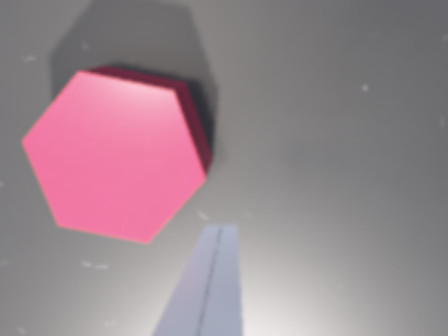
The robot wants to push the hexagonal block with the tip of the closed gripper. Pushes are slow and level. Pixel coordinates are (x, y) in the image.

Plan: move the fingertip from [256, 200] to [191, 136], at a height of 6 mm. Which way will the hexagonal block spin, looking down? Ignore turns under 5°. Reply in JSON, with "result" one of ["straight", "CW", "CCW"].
{"result": "CCW"}
